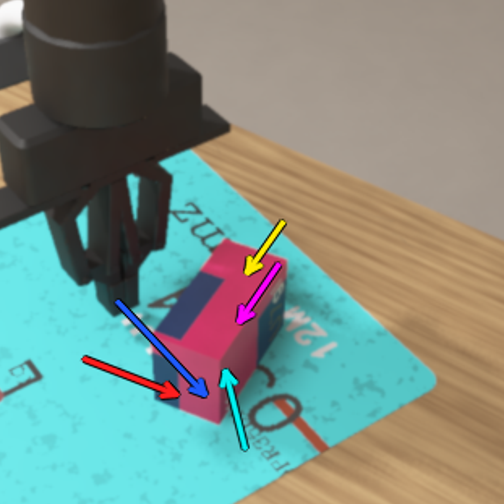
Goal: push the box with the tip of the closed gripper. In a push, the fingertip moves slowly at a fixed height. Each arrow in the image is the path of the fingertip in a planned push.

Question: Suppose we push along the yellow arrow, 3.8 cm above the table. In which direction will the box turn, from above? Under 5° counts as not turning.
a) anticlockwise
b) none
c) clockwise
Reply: b
